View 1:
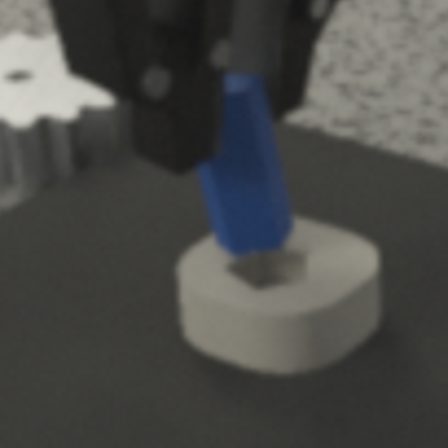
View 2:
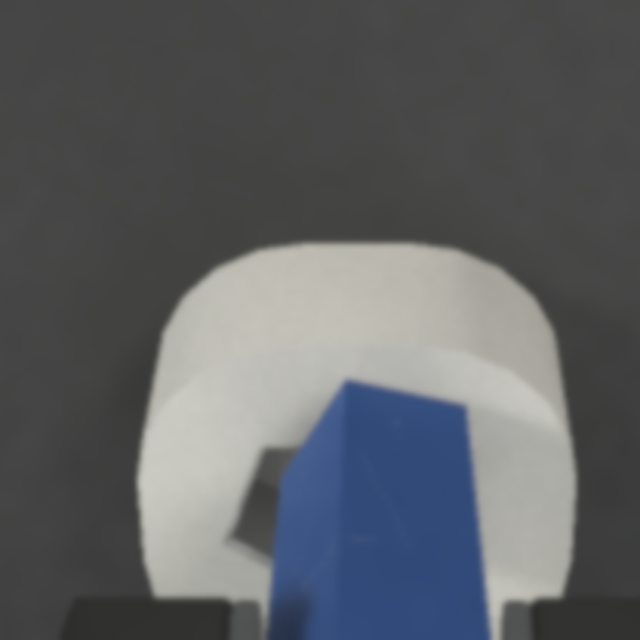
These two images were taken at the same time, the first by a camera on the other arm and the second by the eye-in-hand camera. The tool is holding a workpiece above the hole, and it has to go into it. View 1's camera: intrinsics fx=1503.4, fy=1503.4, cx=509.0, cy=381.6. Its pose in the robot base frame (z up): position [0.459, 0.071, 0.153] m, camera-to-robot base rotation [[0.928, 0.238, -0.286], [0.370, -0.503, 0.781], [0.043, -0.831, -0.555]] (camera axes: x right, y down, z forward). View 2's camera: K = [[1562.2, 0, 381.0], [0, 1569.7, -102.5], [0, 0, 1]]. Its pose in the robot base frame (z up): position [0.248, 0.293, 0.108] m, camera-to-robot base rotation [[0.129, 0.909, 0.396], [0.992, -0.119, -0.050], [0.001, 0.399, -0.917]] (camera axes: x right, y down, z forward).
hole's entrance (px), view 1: (271, 267)
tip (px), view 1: (256, 240)
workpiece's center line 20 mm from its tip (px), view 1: (231, 136)
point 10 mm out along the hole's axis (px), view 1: (268, 217)
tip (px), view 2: (386, 468)
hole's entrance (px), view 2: (329, 517)
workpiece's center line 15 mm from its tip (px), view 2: (387, 598)
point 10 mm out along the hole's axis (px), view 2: (325, 627)
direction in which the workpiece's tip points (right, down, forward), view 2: [0.00, -0.19, 0.98]
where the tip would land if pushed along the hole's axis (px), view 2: (386, 451)
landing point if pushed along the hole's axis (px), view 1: (256, 248)
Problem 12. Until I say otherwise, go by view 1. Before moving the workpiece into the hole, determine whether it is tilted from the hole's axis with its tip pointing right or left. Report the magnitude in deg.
right, 10°
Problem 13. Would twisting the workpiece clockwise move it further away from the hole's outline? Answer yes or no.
Yes
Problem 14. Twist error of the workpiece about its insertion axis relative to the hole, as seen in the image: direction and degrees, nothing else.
clockwise 13°
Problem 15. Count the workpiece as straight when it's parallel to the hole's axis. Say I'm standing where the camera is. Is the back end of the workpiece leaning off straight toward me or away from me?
Away
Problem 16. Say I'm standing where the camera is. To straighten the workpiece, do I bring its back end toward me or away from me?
Toward
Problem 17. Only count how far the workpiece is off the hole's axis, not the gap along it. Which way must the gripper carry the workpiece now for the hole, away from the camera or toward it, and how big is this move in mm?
Toward the camera, 7.4 mm.
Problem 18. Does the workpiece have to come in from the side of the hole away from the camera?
Yes
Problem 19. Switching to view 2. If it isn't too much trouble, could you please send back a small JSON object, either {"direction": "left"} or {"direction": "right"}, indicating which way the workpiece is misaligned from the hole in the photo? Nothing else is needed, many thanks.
{"direction": "right"}
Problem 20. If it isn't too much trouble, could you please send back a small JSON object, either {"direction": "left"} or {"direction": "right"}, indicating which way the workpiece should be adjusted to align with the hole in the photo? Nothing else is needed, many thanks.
{"direction": "left"}
